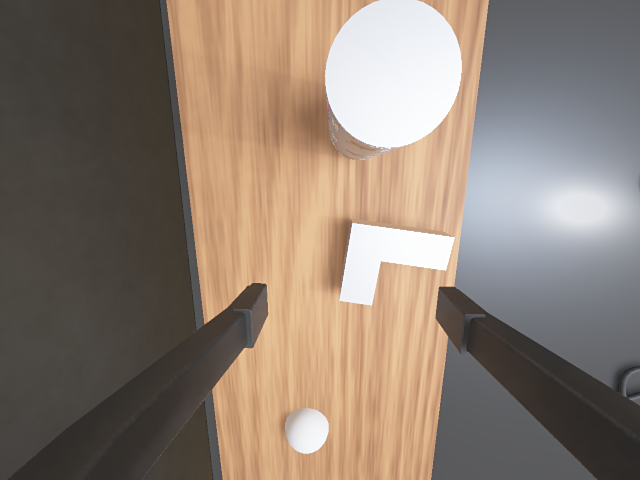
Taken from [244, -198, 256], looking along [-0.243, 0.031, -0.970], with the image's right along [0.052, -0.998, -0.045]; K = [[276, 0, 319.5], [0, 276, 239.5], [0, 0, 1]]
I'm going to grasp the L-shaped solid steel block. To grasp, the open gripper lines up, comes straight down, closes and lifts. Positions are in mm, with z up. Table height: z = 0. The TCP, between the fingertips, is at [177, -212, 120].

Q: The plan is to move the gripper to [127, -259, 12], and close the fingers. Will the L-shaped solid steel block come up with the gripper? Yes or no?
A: No

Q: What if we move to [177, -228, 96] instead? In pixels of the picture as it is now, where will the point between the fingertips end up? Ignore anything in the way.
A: [373, 284]

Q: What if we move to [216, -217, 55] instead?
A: [355, 211]
